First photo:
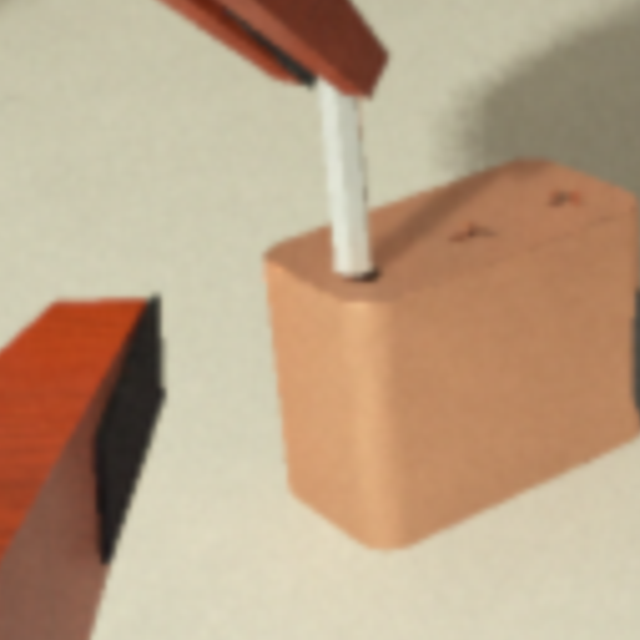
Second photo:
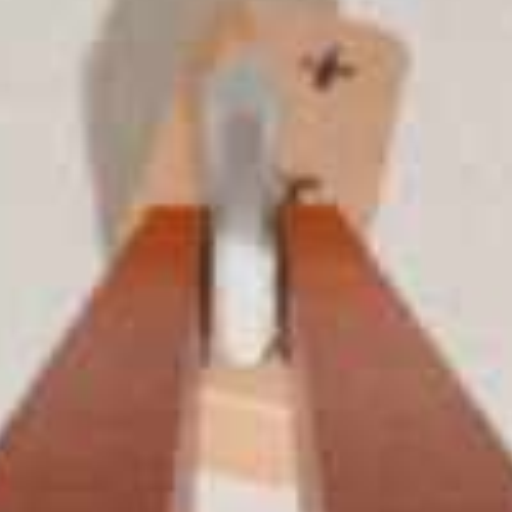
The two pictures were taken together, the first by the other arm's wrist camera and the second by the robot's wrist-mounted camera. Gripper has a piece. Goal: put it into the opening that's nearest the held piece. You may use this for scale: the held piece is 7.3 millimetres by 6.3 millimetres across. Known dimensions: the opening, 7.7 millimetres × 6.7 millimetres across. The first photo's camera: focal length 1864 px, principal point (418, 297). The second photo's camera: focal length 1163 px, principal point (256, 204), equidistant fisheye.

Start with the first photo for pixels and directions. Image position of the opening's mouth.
(361, 273)

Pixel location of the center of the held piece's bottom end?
(354, 267)

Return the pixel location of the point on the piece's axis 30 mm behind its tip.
(341, 115)

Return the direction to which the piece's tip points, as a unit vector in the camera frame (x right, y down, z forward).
[0.06, 0.90, 0.43]

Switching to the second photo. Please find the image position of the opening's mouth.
(250, 340)

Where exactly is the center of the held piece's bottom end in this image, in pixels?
(244, 342)

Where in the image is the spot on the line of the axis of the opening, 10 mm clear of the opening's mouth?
(250, 316)

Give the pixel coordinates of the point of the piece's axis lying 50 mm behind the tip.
(243, 188)

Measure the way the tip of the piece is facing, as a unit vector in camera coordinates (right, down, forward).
[0.00, 0.45, 0.90]

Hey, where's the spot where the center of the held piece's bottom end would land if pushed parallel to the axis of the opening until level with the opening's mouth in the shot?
(244, 345)

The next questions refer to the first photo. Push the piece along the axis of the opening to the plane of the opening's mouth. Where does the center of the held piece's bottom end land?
(355, 274)

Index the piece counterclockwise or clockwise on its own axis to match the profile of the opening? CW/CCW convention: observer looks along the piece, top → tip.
Clockwise

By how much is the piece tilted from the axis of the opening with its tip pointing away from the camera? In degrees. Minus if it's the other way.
0

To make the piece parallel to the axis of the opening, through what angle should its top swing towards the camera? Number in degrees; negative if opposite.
0
